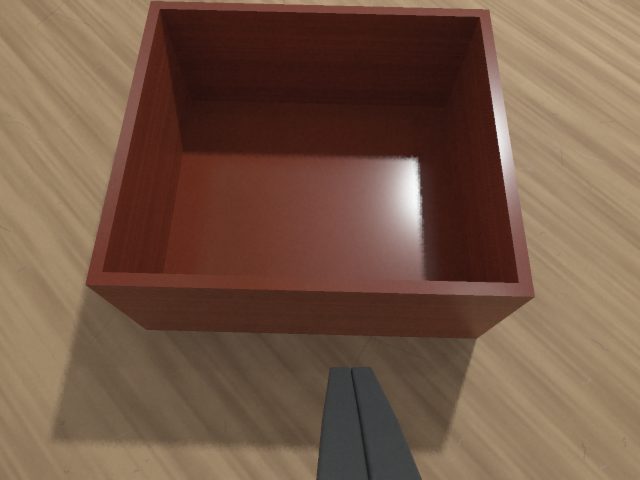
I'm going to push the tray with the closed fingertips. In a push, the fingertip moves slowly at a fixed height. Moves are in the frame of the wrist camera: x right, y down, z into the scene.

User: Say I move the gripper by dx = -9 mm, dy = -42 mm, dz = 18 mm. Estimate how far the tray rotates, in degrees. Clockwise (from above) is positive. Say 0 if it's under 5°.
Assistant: 0

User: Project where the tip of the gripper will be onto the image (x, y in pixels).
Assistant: [318, 241]
